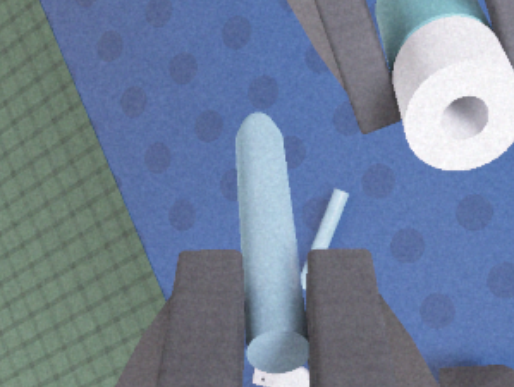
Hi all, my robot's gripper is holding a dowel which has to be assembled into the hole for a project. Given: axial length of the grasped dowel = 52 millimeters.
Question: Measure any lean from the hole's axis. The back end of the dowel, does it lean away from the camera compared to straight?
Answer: Yes

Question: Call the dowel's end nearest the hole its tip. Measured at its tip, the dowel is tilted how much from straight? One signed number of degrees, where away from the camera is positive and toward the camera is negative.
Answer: -2.9°

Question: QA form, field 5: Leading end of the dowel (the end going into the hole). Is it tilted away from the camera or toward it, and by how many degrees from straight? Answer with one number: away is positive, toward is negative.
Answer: -2.9°

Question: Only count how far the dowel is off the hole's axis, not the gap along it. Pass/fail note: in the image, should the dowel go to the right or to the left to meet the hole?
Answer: To the right

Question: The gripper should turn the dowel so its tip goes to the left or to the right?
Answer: So the tip goes to the right.
